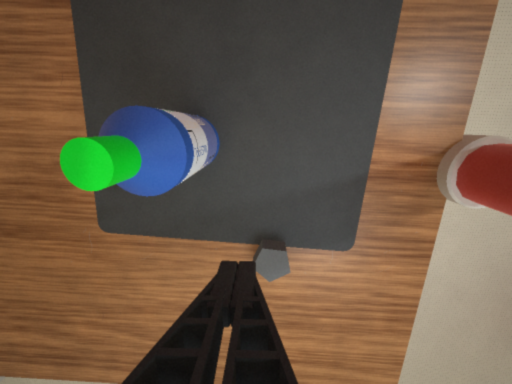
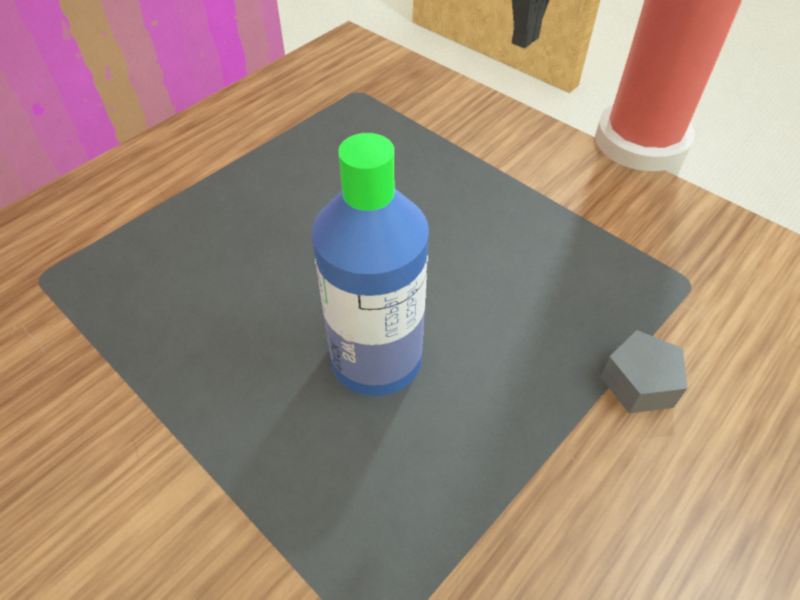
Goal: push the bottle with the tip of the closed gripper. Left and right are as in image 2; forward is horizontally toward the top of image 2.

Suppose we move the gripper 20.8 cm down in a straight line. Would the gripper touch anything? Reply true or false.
false
